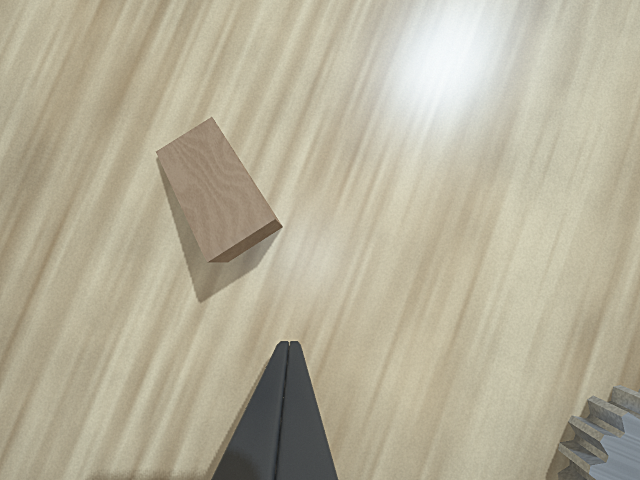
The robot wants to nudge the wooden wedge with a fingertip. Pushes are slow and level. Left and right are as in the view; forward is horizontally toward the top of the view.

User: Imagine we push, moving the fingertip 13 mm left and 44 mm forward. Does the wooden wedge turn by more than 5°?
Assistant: Yes.
